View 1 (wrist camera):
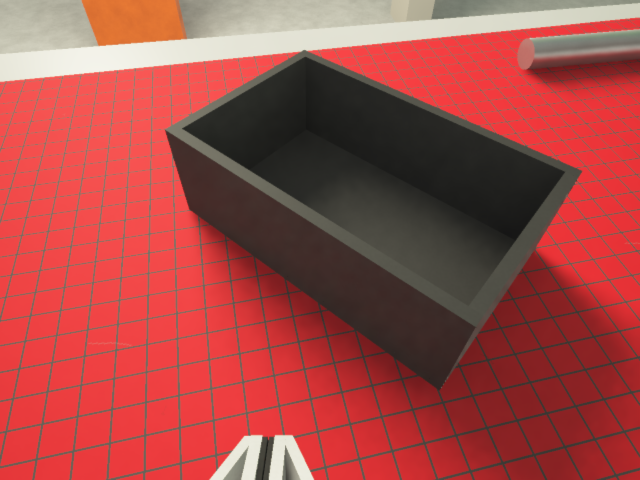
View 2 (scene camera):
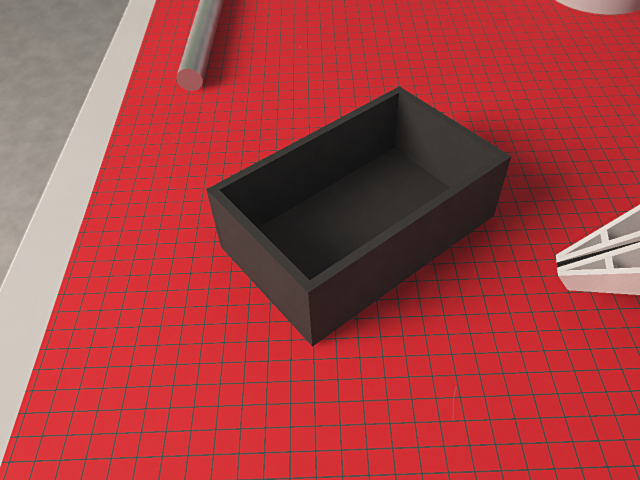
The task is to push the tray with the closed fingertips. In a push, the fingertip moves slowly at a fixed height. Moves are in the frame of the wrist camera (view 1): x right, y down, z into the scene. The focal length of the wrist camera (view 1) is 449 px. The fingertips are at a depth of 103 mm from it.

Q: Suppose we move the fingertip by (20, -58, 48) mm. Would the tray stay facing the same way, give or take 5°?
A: Yes

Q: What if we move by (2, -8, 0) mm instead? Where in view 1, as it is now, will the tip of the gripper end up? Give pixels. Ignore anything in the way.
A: (277, 422)

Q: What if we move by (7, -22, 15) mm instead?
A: (300, 345)
